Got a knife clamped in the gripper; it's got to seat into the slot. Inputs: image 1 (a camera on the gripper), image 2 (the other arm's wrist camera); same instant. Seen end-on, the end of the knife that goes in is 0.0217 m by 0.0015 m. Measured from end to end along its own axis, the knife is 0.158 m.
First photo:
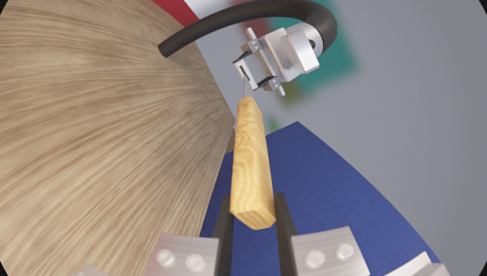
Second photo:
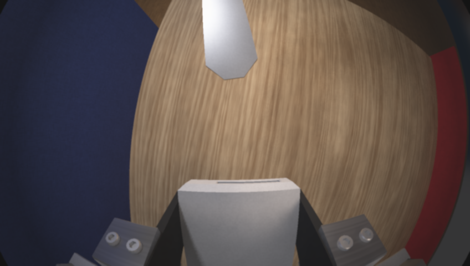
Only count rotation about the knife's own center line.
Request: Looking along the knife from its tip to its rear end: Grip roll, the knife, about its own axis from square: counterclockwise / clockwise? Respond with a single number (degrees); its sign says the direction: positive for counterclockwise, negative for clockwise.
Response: -24
